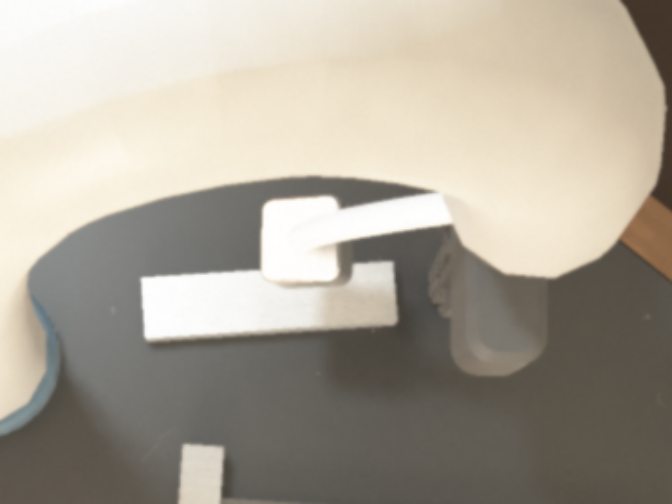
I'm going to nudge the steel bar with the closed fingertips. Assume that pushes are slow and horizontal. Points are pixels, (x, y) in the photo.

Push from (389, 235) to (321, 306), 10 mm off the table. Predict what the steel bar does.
It slides, and turns clockwise by about 25° (seen from above).
